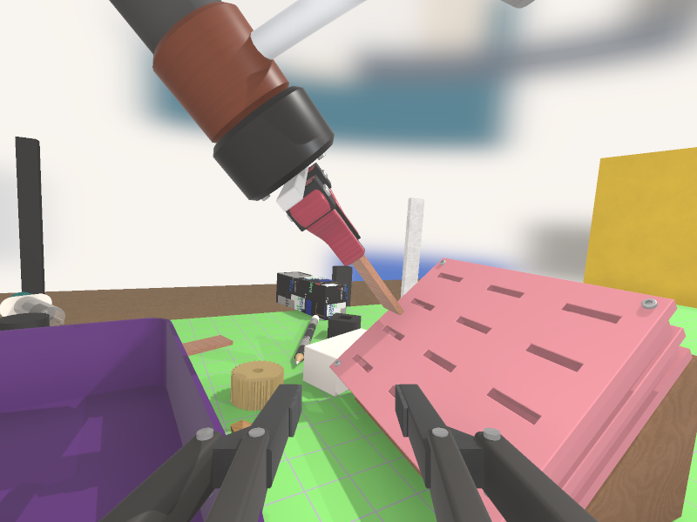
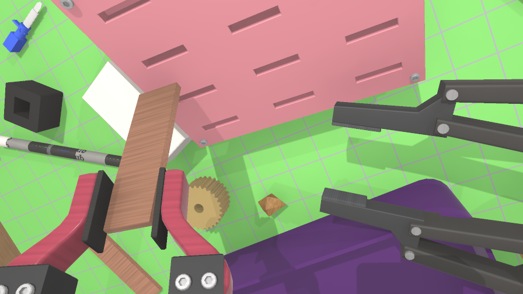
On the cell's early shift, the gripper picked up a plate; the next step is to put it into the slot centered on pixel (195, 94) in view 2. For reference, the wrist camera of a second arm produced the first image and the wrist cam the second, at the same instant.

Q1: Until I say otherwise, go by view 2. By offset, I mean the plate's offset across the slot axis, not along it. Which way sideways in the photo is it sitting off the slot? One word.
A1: left
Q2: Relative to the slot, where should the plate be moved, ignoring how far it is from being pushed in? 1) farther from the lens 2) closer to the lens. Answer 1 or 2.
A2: 1
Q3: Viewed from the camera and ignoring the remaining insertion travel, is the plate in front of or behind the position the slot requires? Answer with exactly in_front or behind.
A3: in_front
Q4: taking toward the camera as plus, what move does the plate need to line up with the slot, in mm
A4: -2.1 mm
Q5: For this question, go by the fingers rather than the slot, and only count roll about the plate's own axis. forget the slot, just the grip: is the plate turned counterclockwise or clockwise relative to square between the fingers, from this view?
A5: counterclockwise
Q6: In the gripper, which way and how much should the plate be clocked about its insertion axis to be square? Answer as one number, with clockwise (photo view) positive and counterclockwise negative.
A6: 23°
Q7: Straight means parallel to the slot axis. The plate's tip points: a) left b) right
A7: b
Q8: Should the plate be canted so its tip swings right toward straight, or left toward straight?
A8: Left
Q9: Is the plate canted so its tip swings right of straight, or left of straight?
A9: Right
